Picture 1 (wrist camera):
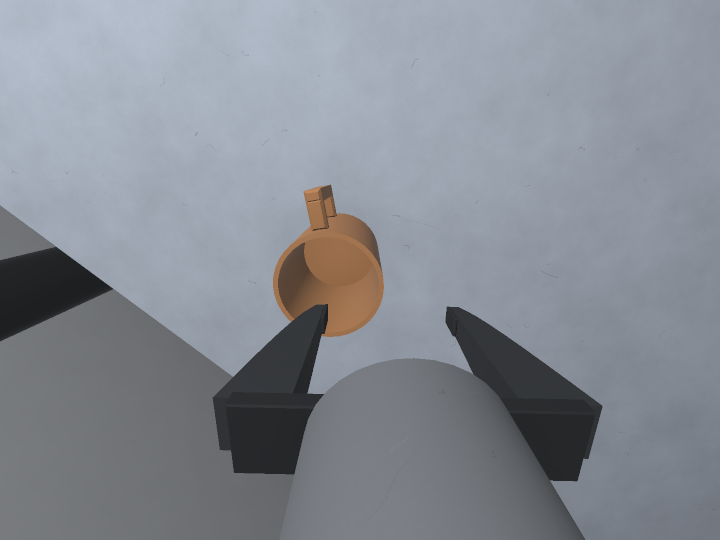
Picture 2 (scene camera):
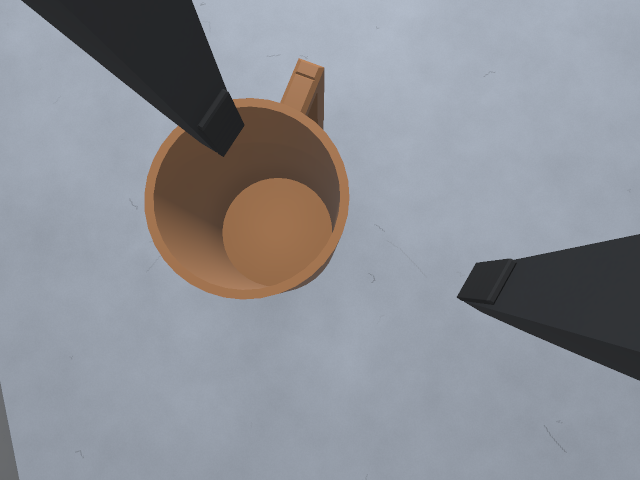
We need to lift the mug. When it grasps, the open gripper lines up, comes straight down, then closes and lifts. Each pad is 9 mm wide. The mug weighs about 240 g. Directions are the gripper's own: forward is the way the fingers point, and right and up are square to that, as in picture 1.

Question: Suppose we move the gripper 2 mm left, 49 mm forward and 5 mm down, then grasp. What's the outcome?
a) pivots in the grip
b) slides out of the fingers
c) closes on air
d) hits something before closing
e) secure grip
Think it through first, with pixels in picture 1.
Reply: Open fingertips: [333, 289] and [425, 290]
Their height above the table: 108 mm
Way in: clear.
Between the pads: nothing. They close 4 mm short of it.
Answer: c

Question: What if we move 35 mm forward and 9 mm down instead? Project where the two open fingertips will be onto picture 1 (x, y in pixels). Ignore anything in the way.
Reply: [334, 302] and [431, 304]

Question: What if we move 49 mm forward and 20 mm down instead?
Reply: [336, 309] and [426, 311]
